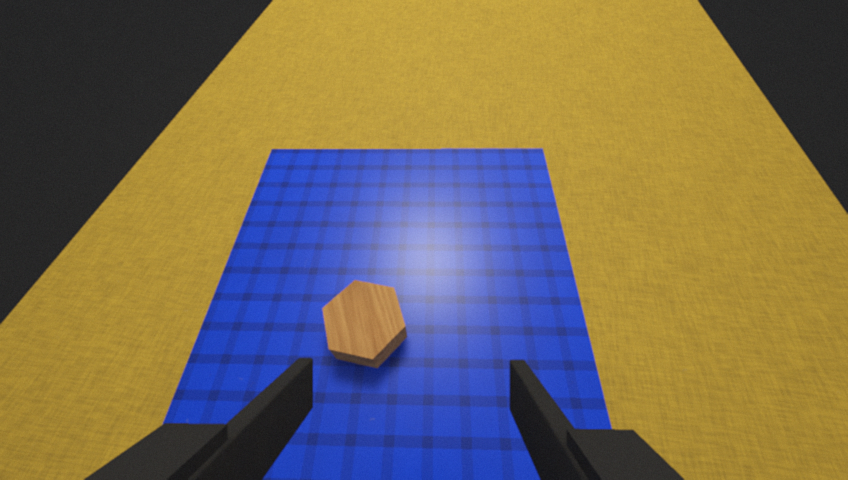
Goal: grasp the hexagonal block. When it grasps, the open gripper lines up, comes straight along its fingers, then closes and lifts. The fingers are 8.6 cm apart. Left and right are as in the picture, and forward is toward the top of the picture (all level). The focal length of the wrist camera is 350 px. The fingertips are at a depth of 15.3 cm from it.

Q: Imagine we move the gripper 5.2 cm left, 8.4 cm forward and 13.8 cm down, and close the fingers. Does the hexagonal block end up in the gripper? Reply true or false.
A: true
